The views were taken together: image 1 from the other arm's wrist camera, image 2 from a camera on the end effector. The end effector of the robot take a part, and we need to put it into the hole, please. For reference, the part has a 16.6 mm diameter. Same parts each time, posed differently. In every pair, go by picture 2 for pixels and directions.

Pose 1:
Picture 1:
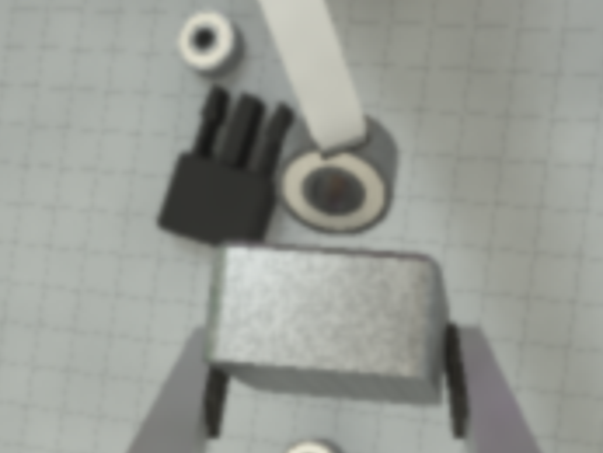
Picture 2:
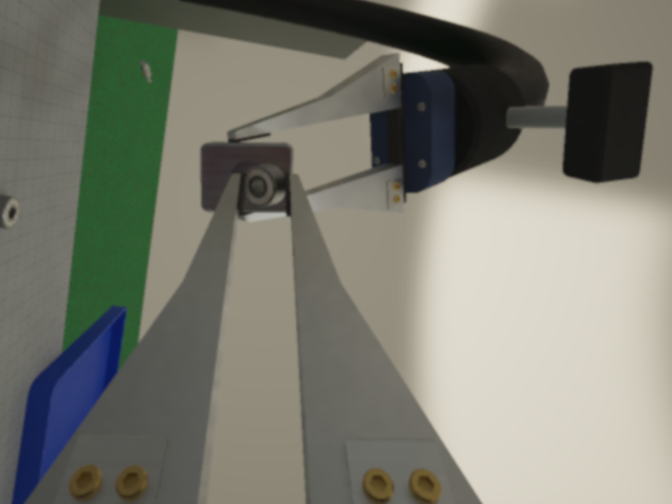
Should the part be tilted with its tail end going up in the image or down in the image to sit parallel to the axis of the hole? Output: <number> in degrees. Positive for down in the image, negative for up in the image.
0

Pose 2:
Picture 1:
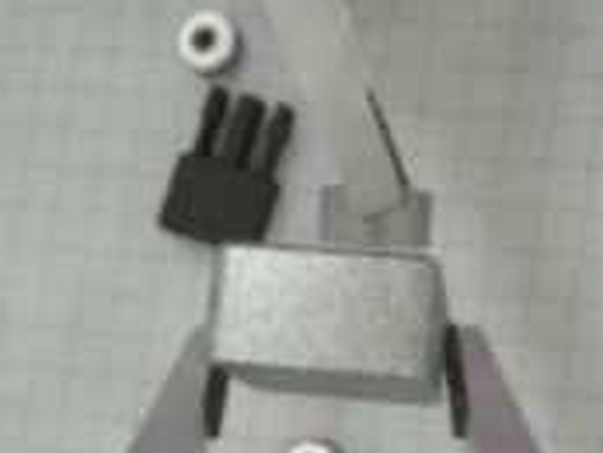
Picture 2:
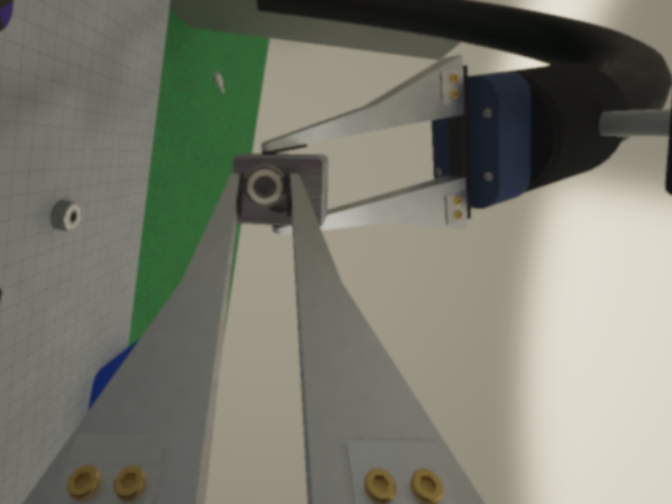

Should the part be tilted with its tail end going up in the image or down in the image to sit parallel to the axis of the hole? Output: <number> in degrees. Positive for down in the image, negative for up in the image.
-1

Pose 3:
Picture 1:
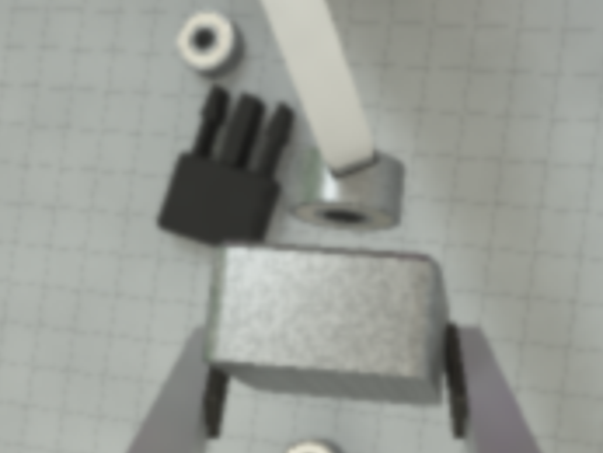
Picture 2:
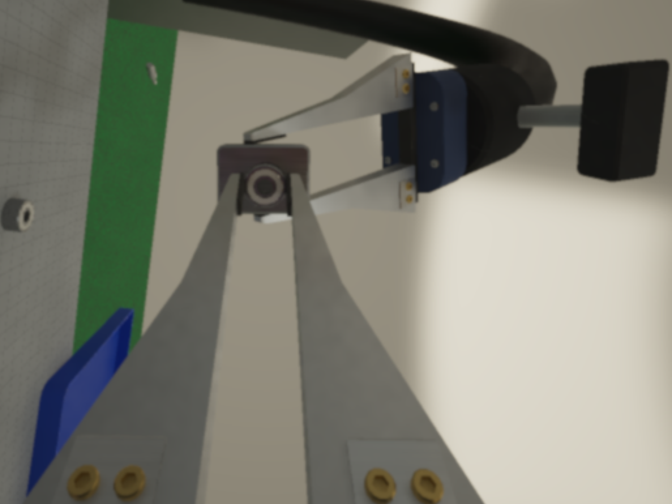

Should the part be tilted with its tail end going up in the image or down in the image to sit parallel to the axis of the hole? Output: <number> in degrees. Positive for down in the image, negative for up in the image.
0
